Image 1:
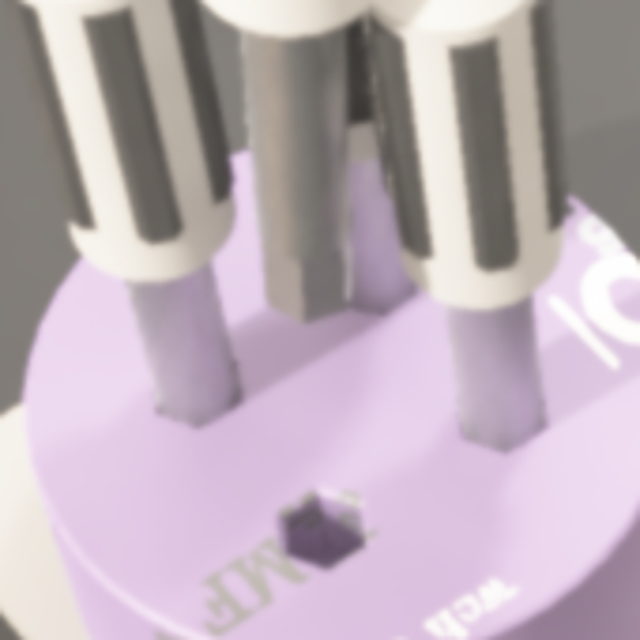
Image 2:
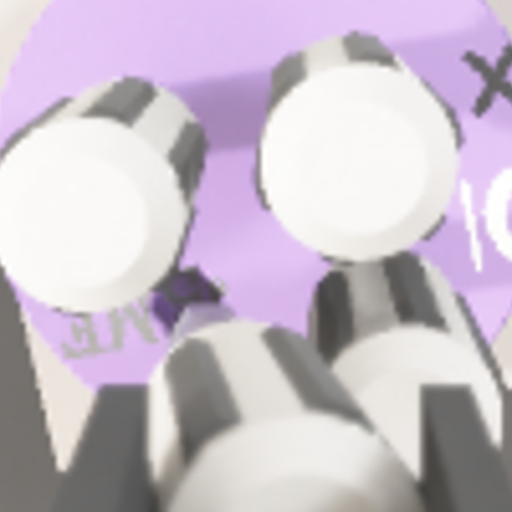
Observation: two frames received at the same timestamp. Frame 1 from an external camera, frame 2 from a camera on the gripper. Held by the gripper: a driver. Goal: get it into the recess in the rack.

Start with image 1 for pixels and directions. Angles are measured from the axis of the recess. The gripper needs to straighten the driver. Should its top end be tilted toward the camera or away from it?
toward

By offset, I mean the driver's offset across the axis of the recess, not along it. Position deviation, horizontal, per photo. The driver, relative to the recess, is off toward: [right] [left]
Right

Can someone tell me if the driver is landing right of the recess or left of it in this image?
It's landing right of it.

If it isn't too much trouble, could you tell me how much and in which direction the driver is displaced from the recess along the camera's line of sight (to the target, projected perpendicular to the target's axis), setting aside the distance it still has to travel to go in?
4.5 mm away from the camera

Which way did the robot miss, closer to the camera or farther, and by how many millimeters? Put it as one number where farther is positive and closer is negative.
+4.5 mm

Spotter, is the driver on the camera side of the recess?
No

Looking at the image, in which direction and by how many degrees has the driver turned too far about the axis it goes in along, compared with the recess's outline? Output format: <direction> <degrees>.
clockwise 11

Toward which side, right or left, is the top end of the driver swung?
right

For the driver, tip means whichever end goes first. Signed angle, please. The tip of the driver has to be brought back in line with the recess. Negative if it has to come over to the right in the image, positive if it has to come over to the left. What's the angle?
-5°

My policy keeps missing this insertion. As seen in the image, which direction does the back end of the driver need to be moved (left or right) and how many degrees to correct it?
Left, 5 degrees
